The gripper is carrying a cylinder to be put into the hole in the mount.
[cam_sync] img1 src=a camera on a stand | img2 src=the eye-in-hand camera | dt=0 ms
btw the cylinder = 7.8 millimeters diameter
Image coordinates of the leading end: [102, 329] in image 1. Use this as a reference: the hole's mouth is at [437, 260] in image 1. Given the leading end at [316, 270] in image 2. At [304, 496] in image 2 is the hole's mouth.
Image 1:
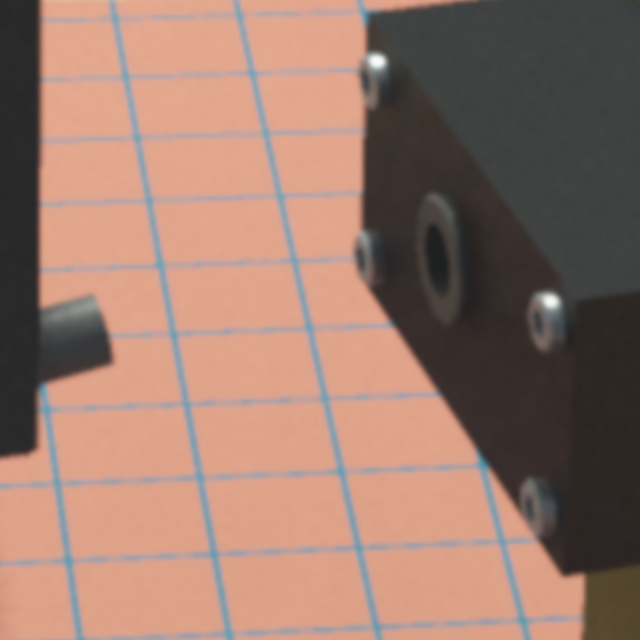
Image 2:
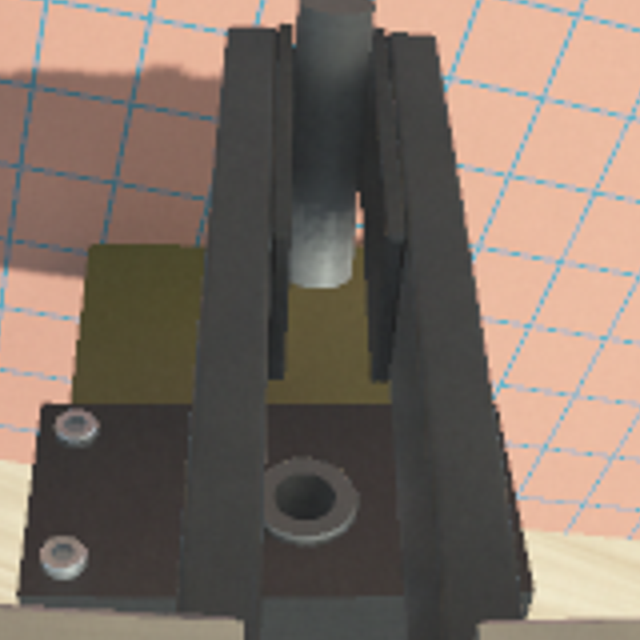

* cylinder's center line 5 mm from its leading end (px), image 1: [56, 342]
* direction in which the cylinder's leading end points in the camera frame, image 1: [0.94, -0.28, 0.22]
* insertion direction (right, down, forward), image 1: [0.93, -0.16, 0.32]
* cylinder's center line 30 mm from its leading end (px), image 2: [335, 15]
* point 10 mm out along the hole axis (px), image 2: [308, 445]
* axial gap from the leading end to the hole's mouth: 36.9 mm
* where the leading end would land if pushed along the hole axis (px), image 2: [302, 483]
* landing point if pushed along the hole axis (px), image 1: [437, 279]

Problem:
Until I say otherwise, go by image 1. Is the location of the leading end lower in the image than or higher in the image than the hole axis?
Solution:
lower

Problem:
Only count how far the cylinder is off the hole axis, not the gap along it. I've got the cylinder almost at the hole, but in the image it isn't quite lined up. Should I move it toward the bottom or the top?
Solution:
top

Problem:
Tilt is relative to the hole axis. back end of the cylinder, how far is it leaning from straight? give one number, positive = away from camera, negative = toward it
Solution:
+6°

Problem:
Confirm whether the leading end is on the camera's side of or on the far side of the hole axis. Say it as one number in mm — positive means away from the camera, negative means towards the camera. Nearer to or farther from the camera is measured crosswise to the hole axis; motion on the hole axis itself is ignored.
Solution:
1.0

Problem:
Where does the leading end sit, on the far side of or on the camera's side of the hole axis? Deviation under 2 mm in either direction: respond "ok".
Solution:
ok

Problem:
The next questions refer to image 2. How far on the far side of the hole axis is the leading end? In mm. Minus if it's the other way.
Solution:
2.2
